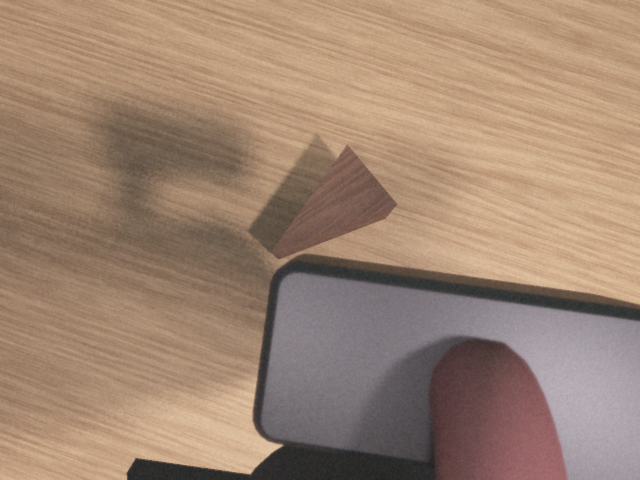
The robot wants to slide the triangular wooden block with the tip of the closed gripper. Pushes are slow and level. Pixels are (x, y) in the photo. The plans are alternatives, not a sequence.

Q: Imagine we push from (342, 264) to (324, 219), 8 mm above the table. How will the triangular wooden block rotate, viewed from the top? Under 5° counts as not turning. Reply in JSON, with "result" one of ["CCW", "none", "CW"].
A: {"result": "CW"}

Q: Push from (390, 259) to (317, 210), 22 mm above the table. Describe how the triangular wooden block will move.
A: It slides, and turns clockwise by about 30° (seen from above).

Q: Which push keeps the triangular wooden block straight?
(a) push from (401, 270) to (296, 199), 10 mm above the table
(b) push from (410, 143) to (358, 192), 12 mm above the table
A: (b)

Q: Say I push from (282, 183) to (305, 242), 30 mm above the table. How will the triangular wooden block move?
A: It slides, and turns counterclockwise by about 30° (seen from above).

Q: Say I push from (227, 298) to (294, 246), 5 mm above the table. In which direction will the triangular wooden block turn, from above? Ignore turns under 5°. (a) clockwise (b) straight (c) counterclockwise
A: b

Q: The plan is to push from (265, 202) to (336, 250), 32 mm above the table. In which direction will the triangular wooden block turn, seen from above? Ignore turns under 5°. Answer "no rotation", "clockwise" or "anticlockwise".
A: anticlockwise
